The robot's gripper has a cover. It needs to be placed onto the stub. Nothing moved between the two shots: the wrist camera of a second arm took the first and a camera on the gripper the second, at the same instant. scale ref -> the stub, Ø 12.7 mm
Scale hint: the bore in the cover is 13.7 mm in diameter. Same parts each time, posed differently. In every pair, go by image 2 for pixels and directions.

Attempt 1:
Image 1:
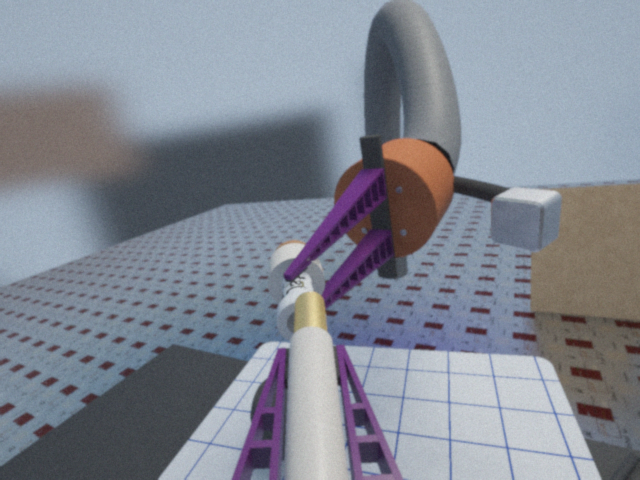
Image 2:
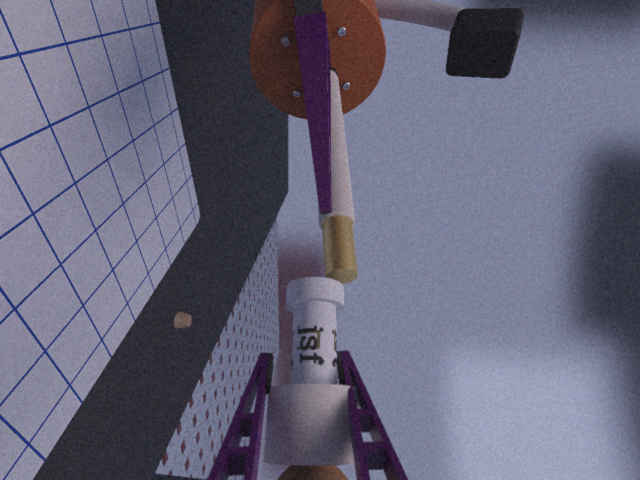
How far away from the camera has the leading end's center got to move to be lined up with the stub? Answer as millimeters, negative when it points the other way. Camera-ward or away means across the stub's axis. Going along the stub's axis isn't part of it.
-5

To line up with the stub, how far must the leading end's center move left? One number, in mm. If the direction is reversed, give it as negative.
-10

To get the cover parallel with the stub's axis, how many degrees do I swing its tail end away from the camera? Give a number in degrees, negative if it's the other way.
-5

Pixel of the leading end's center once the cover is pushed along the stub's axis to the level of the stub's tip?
(315, 283)

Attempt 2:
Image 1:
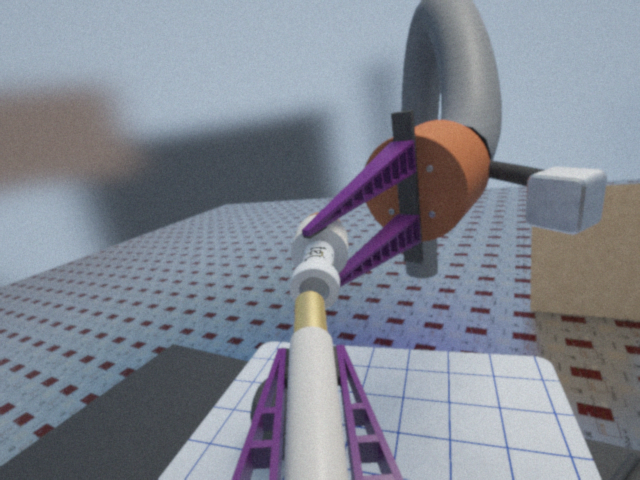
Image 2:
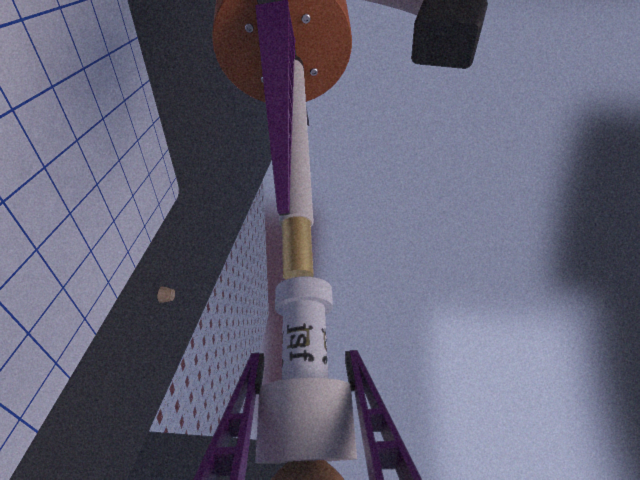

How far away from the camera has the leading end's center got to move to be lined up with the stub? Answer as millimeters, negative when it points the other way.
3

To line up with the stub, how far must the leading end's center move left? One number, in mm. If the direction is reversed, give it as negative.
2

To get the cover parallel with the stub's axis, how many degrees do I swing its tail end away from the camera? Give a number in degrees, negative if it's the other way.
6

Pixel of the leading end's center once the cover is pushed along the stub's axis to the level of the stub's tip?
(302, 273)

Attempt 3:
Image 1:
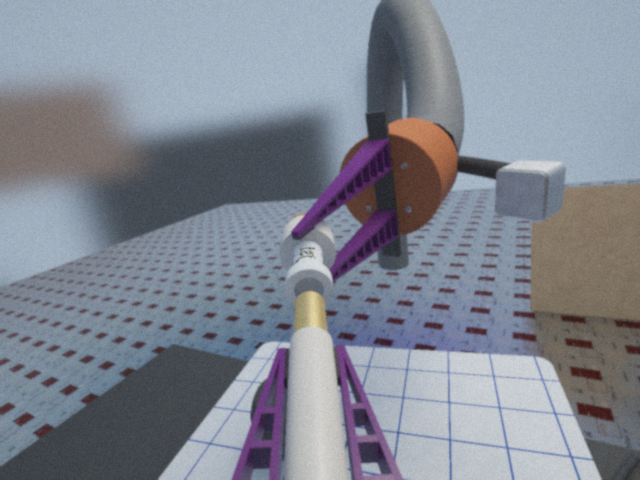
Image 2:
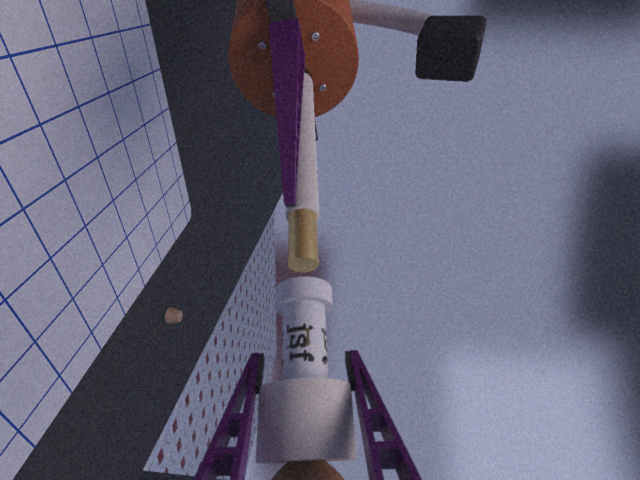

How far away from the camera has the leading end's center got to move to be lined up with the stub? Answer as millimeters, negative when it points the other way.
0

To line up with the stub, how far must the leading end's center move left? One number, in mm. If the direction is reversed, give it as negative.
0

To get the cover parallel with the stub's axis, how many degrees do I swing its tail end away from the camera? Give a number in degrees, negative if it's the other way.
0

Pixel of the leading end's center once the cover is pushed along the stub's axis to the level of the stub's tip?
(303, 265)
